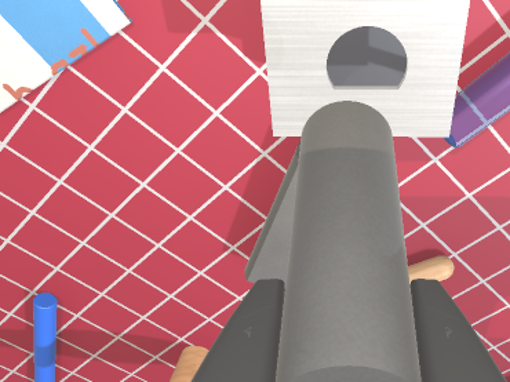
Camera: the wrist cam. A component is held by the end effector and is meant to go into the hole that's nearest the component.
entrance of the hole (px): [366, 67]
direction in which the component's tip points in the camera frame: [0.00, -0.69, 0.72]

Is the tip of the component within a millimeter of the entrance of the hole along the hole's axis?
no
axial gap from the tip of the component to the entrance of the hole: 34 mm
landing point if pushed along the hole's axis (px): [346, 77]

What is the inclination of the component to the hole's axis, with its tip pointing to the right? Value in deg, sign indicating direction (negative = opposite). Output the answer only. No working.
0.1

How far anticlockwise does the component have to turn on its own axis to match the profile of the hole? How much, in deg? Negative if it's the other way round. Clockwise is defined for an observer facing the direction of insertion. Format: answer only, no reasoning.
0.0

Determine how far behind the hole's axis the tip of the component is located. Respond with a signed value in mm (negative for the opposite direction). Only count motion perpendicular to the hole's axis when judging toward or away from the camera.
2
